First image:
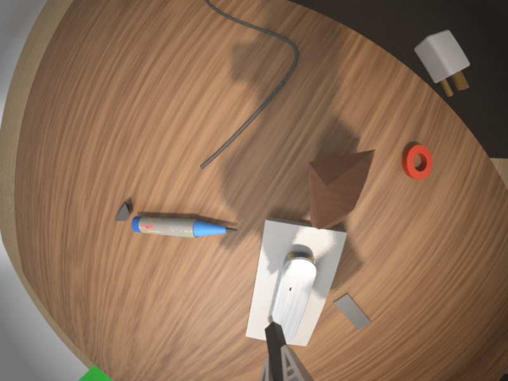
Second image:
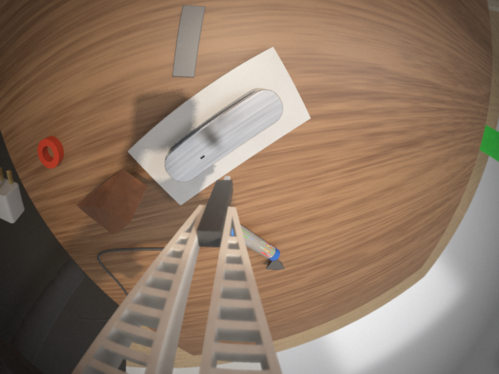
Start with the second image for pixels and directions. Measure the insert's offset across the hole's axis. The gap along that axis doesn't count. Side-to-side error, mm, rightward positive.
15.0 mm
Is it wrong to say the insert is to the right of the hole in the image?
No
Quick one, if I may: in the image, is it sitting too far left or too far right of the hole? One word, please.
right
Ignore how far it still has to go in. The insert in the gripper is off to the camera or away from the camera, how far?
Away from the camera, 5.7 mm.
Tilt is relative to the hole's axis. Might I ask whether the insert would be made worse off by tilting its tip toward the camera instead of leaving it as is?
No
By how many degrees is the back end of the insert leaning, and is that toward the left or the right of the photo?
13°, toward the left.
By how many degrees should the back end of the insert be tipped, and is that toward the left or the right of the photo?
13°, toward the right.
